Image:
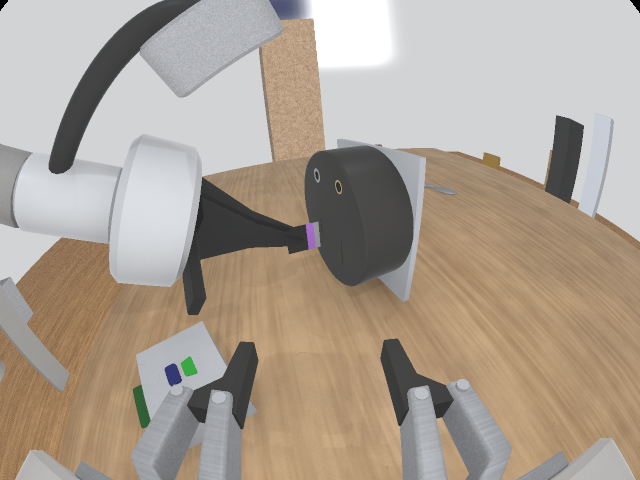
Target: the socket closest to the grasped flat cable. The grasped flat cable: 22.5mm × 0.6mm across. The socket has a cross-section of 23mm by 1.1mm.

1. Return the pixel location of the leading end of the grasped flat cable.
[319, 234]
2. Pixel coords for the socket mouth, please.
[322, 231]
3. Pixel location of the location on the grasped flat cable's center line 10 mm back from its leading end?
[307, 237]
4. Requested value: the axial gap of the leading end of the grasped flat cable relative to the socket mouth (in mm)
3
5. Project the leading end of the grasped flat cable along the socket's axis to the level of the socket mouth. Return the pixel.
[323, 233]
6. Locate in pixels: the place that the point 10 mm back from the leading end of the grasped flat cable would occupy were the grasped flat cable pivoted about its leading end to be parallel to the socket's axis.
[307, 237]
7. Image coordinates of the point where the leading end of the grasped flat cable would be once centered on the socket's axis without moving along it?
[318, 232]
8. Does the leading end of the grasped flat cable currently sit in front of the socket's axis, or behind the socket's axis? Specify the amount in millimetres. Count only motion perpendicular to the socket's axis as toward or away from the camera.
Hard to tell from this view: probably between 11 mm in front and 0 mm. A closer look or another angle would help.
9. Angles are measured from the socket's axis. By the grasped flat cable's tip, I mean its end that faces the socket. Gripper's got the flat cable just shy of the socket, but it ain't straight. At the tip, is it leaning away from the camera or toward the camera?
Toward
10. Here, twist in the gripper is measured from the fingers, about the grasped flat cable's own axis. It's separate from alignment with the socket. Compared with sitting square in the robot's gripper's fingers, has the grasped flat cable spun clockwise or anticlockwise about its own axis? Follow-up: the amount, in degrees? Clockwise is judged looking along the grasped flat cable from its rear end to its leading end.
22° anticlockwise
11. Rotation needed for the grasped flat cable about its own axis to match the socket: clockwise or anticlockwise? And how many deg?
1° anticlockwise
